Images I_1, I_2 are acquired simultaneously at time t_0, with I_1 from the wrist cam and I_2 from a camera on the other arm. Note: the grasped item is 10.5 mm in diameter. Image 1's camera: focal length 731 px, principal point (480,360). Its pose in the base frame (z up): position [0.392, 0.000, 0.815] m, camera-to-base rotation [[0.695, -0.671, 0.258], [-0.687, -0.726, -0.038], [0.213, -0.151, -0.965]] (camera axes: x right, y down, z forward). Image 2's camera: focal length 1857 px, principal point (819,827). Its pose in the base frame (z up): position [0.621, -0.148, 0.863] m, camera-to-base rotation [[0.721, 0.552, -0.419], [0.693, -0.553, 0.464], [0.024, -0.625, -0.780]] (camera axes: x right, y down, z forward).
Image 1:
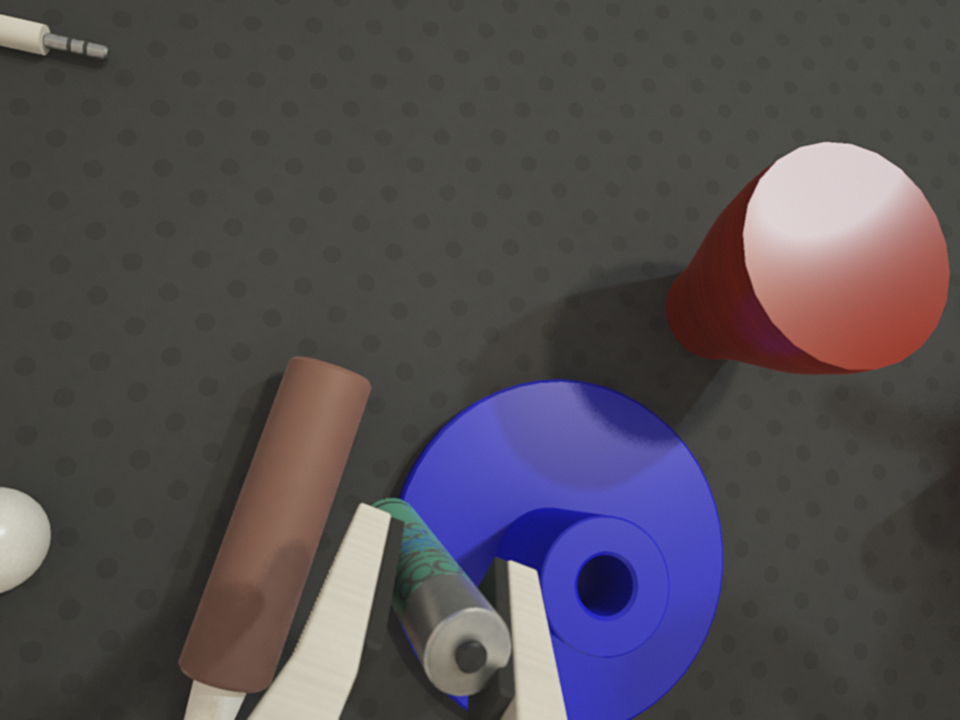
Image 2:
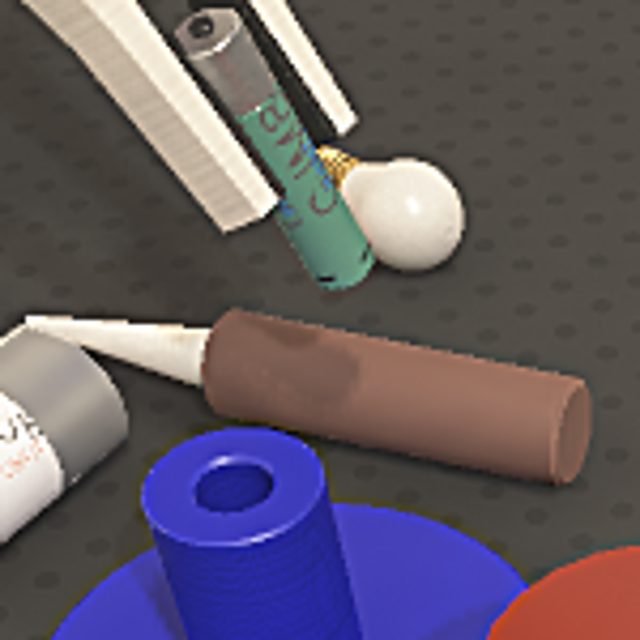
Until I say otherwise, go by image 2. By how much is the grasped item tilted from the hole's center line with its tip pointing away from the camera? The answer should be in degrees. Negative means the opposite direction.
3

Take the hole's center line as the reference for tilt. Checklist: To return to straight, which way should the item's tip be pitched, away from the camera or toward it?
The tip should be pitched 3° toward the camera.

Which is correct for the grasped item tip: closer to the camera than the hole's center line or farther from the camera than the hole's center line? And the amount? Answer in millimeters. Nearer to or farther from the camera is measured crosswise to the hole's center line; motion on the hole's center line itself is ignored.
farther, 37.2 mm

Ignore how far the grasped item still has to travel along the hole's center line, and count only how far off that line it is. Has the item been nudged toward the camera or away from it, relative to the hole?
Away from it

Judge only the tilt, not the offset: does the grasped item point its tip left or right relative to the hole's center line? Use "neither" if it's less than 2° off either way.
right
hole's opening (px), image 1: (606,586)
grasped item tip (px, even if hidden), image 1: (387,527)
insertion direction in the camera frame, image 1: [-0.21, 0.15, 0.97]
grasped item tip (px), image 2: (345,267)
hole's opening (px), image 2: (232,483)
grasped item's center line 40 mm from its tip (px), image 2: (218,55)
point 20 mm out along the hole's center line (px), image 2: (200,372)
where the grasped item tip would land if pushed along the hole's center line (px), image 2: (353,309)
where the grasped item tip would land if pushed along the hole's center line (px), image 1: (383,524)

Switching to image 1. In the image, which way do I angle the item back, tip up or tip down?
Tip down
